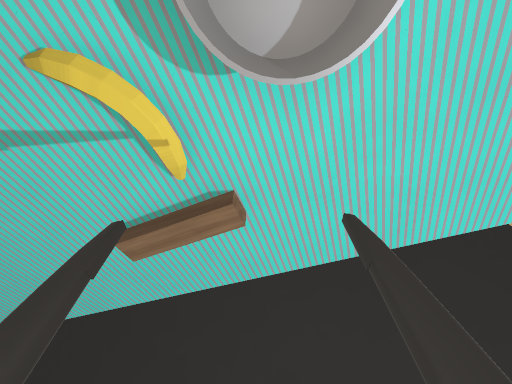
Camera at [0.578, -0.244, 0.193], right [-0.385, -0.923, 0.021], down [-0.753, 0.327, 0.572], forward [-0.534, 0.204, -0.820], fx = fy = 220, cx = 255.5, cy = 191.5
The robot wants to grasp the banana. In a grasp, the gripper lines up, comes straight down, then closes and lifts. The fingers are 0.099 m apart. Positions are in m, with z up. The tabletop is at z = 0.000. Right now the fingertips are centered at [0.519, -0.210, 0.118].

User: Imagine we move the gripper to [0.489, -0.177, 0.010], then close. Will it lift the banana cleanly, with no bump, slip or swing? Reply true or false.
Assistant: false

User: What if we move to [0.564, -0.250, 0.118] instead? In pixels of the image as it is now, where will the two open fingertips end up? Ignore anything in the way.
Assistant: [124, 84] and [446, 75]

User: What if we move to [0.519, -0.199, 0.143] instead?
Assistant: [70, 279] and [337, 270]

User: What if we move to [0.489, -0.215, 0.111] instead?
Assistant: [176, 247] and [356, 242]
